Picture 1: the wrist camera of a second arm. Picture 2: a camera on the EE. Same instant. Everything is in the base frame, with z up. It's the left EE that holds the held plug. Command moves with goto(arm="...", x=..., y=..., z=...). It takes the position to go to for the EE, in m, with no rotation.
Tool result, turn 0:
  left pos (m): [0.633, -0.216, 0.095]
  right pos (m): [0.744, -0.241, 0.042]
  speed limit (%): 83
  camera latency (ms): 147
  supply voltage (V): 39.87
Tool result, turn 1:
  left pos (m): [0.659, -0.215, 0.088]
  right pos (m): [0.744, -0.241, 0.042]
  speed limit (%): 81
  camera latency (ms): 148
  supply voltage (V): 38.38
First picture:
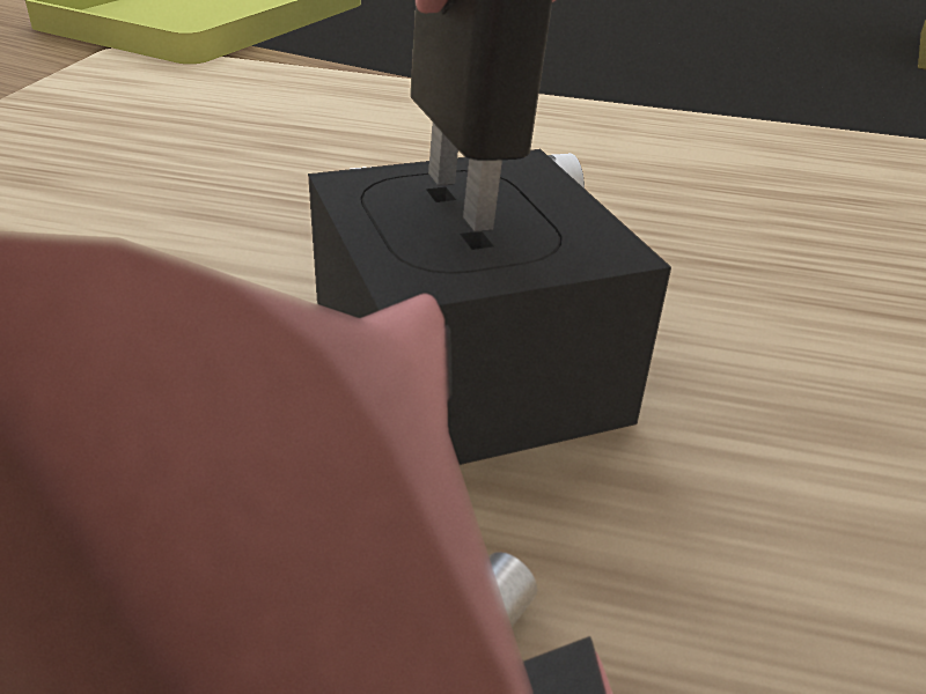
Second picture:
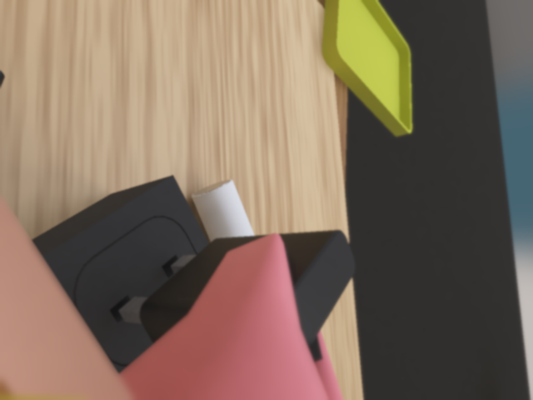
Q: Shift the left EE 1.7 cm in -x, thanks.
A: goto(arm="left", x=0.642, y=-0.215, z=0.088)

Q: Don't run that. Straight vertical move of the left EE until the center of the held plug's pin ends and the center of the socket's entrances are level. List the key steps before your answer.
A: Now at [0.659, -0.215, 0.088]
Move by [0.000, 0.000, -0.003]
x: 0.659 + 0.000 = 0.659
y: -0.215 + 0.000 = -0.215
z: 0.088 - 0.003 = 0.085
Answer: goto(arm="left", x=0.659, y=-0.215, z=0.085)
